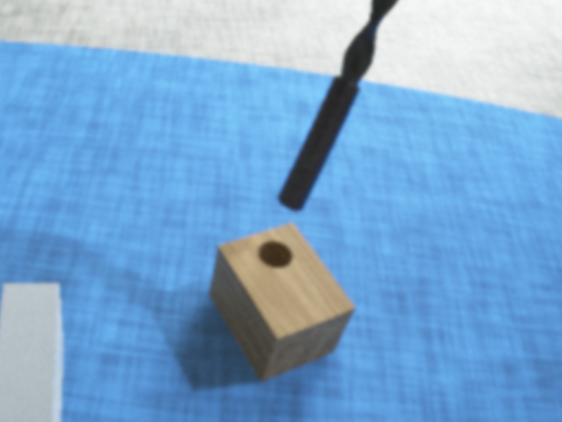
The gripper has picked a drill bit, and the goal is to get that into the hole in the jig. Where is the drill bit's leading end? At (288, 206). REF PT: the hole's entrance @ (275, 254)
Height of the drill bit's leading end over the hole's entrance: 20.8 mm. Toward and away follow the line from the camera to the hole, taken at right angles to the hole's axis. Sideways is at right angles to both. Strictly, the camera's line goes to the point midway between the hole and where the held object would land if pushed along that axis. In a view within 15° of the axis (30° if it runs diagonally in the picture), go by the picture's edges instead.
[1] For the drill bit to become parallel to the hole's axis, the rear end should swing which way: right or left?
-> left
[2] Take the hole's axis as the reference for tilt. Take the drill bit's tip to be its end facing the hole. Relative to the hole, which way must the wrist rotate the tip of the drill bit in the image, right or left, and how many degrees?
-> Right, 11 degrees
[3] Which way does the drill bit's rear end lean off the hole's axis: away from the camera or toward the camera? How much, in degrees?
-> 28° away
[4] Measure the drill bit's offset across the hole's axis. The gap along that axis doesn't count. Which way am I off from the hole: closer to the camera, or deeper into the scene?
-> Deeper into the scene.
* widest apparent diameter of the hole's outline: 36 px
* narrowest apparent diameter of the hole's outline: 27 px
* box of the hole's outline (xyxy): [257, 240, 292, 268]
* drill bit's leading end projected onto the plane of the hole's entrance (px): (278, 243)
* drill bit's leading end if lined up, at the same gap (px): (285, 216)
